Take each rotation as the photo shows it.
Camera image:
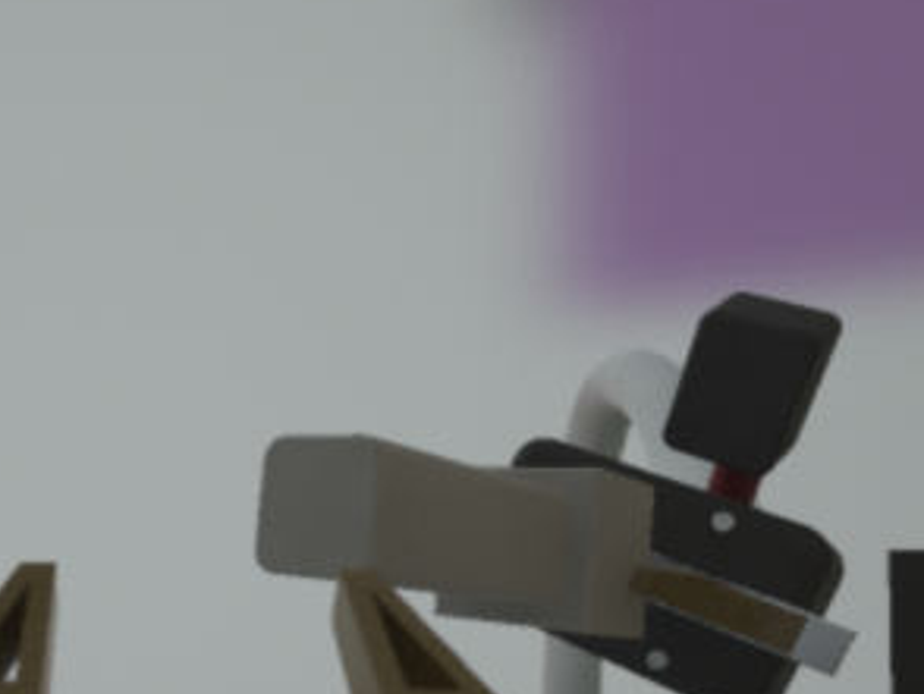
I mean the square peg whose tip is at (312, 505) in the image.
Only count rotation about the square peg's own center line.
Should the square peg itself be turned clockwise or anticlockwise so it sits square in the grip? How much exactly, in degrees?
Clockwise, 19°
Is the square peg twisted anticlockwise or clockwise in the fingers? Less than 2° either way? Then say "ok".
Anticlockwise
